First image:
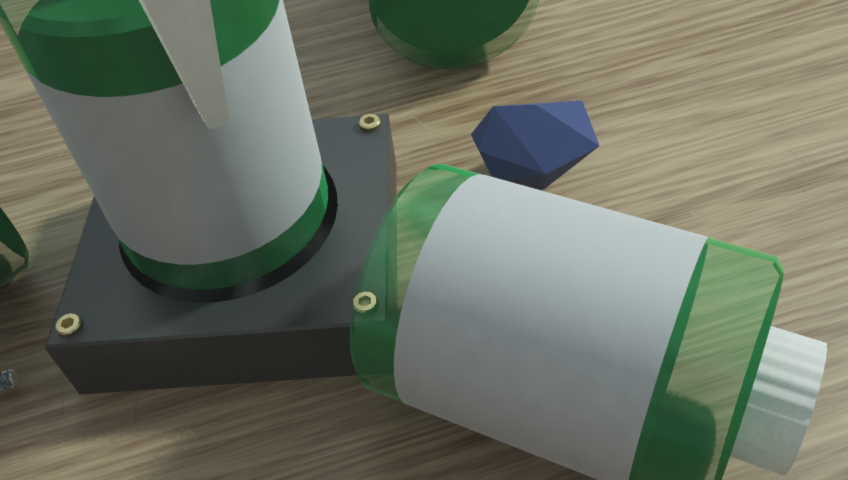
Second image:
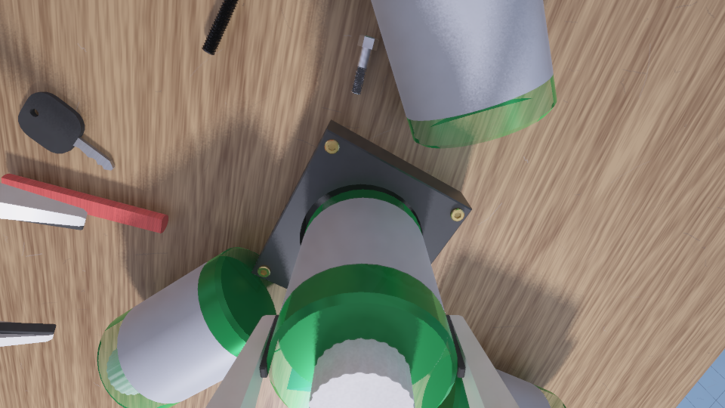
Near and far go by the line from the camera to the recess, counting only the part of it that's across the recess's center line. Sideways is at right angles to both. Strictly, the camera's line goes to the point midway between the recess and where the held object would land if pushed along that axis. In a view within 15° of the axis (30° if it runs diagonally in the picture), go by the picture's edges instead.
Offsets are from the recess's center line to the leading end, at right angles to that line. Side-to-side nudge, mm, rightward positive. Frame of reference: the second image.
-1.1 mm
